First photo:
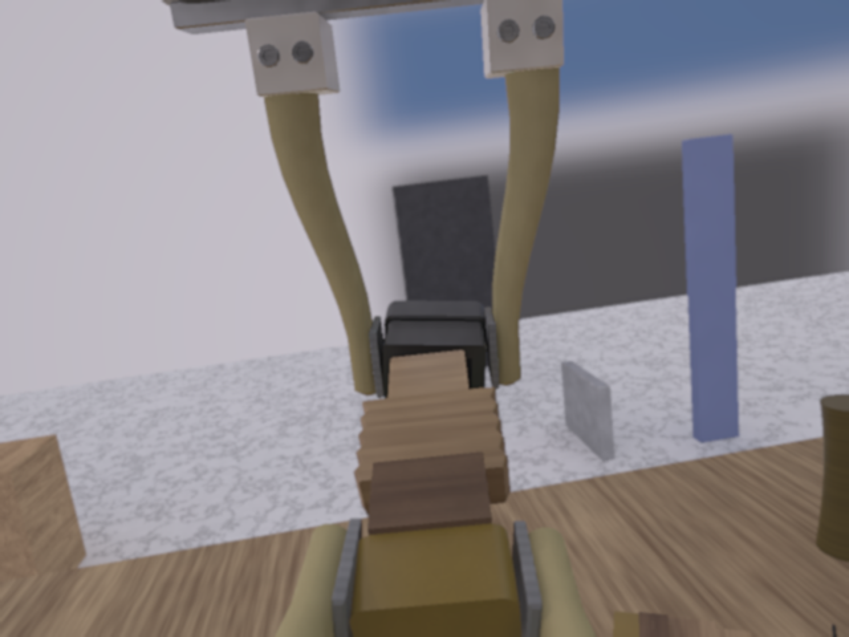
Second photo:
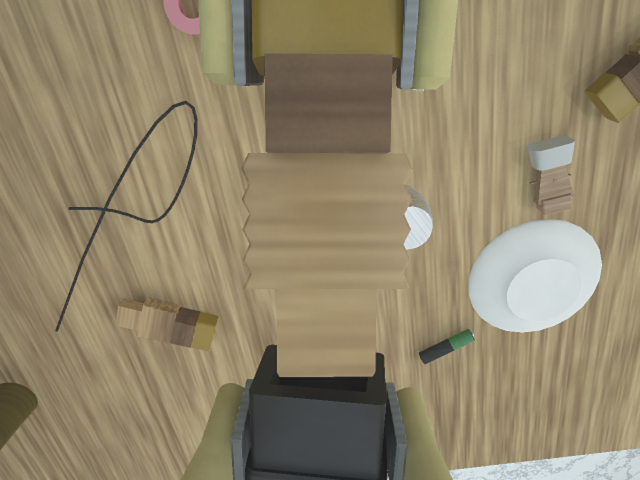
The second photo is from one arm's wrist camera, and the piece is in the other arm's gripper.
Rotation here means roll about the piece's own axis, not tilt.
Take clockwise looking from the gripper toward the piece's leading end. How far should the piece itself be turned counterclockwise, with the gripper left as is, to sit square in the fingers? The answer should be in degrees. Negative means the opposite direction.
-7

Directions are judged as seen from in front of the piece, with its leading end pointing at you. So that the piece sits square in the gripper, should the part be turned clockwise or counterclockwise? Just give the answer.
counterclockwise

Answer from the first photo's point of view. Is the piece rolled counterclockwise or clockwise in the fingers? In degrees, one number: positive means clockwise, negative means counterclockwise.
-7

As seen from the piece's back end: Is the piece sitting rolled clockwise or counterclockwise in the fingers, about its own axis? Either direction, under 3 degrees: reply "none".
counterclockwise
